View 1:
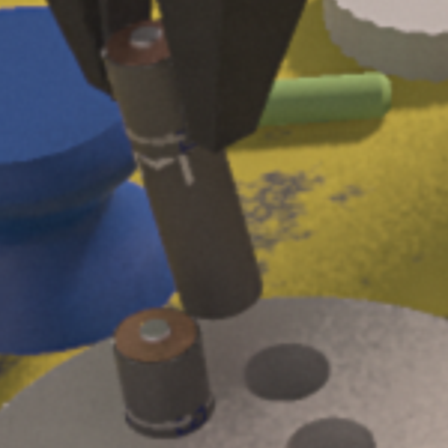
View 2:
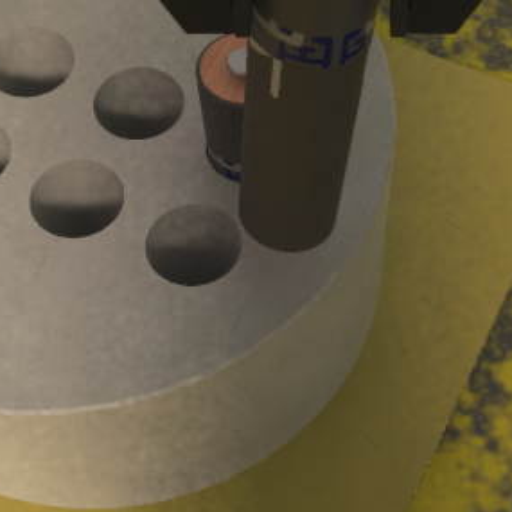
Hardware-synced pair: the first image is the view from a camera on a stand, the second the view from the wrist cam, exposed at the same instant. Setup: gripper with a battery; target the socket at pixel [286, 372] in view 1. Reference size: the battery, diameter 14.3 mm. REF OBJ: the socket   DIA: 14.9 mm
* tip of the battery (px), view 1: (222,295)
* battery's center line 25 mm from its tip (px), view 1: (186,174)
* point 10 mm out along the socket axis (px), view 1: (280,327)
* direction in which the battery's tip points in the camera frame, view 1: [0.11, 0.73, 0.68]
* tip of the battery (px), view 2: (287,213)
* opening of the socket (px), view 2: (193,244)
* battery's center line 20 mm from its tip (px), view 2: (300,109)
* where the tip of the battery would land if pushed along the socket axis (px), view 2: (289,248)
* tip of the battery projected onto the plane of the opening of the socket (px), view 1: (228,333)
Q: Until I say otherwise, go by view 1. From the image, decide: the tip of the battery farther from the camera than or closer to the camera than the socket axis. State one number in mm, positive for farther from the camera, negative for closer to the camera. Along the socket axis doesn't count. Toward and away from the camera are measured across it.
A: 11.9
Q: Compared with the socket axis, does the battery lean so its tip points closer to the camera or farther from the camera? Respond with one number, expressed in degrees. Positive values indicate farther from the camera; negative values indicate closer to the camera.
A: -4
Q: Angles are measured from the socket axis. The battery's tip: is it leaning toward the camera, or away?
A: toward
